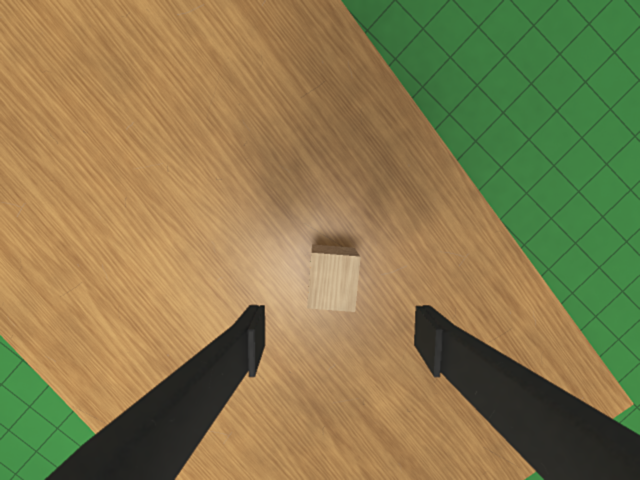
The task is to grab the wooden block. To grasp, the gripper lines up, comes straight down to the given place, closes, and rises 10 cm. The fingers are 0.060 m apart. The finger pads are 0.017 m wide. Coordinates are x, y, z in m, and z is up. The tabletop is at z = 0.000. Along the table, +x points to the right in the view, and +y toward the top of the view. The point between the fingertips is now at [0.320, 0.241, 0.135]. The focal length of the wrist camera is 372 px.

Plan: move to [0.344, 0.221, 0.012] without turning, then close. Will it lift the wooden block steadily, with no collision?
No
